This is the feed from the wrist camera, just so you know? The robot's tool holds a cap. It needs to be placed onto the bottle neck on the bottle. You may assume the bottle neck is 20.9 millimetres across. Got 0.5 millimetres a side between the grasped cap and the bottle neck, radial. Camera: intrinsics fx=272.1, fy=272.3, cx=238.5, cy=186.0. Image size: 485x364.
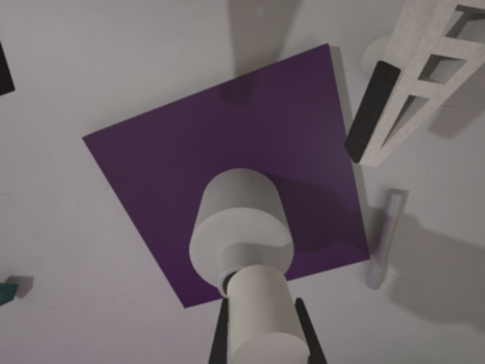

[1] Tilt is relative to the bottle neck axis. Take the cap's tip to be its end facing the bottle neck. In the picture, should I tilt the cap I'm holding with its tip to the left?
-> No
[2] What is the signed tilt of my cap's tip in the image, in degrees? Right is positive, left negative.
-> -4°
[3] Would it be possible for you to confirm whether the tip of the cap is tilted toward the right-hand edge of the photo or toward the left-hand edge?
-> It is tilted toward the left-hand edge.
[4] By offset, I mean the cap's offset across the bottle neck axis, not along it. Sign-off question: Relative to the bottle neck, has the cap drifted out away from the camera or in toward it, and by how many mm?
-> In toward the camera, 1.6 mm
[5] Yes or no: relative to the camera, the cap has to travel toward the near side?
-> No
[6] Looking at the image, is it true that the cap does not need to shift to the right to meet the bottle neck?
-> Yes
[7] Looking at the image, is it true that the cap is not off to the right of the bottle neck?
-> No
